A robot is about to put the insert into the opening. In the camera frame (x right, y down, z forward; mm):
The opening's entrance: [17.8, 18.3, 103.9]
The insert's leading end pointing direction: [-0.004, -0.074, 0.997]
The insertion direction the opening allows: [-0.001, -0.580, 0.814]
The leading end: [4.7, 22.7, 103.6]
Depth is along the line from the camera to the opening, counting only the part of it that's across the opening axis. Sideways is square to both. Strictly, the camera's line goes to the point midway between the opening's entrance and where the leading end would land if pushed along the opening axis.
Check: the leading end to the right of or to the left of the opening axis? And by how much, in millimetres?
13.5 mm left
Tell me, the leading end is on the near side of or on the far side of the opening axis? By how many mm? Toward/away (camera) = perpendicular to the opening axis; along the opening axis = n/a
1.5 mm to the far side
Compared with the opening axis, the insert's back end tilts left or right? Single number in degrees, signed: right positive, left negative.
+5
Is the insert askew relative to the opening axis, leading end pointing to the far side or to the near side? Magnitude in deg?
31° to the far side
